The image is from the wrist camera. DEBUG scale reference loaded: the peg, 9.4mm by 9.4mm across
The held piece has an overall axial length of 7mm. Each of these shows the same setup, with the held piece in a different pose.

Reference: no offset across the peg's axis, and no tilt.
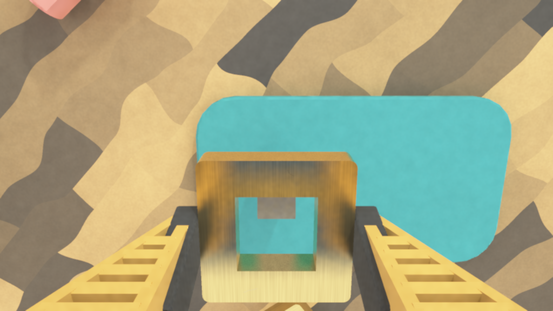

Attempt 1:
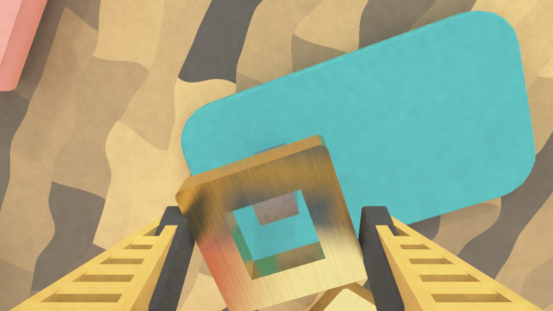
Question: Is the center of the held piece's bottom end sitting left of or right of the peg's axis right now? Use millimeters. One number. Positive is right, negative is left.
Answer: 0.8

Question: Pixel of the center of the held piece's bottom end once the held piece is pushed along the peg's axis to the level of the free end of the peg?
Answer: (275, 210)

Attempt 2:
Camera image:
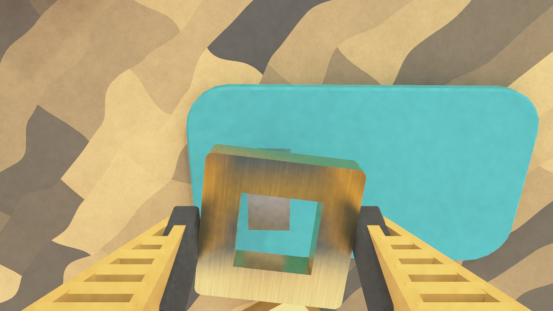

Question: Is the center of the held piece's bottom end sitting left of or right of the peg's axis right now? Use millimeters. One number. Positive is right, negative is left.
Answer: 1.9

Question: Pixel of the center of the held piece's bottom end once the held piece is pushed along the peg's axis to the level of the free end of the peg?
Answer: (277, 213)

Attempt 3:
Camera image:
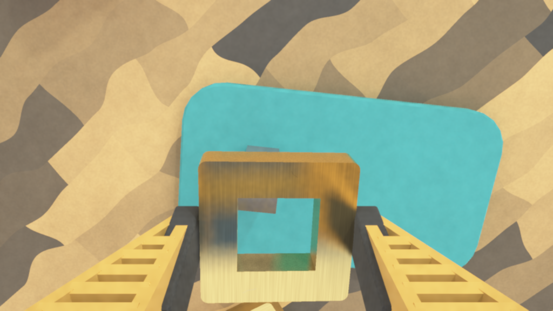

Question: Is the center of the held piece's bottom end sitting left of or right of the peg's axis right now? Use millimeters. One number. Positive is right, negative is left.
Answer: 4.3

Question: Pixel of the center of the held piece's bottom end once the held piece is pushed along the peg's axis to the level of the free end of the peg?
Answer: (275, 205)

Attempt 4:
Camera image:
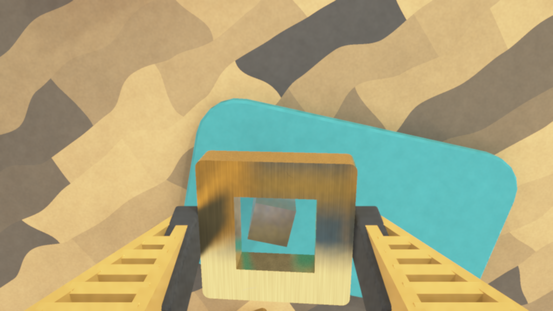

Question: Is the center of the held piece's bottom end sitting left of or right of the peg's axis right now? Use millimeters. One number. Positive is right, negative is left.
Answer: 1.4

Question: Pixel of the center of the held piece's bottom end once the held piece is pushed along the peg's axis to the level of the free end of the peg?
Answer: (277, 212)

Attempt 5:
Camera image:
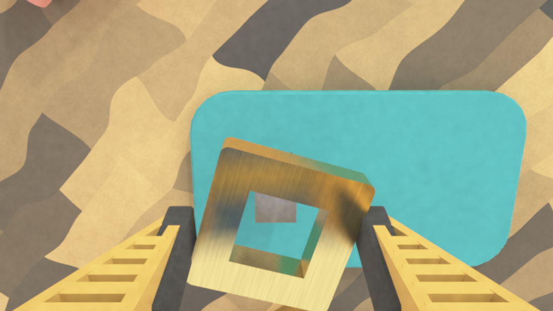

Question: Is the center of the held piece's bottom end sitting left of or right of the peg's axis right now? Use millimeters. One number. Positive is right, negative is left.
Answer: 0.2

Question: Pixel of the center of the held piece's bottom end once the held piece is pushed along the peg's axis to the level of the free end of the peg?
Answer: (276, 212)

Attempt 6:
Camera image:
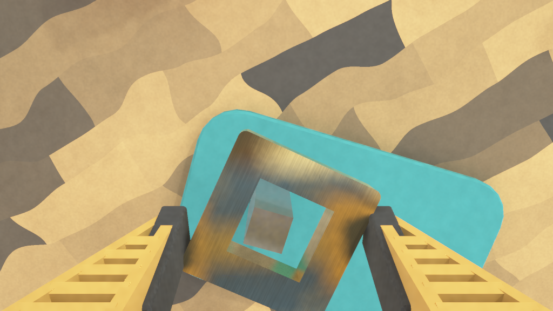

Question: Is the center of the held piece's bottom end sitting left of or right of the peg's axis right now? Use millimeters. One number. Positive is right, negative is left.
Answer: 2.4

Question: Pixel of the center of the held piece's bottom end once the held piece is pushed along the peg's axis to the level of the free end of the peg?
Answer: (278, 213)

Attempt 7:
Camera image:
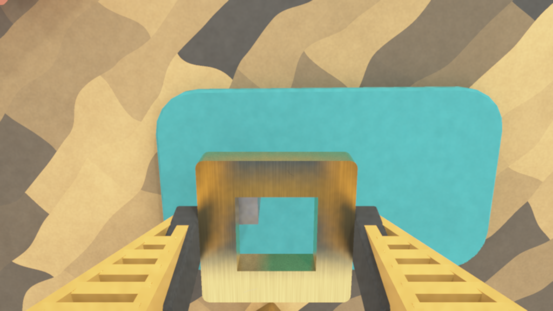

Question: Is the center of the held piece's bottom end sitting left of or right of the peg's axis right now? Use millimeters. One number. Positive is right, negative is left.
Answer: 9.1

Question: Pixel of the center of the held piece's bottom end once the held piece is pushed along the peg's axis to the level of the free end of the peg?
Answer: (276, 218)
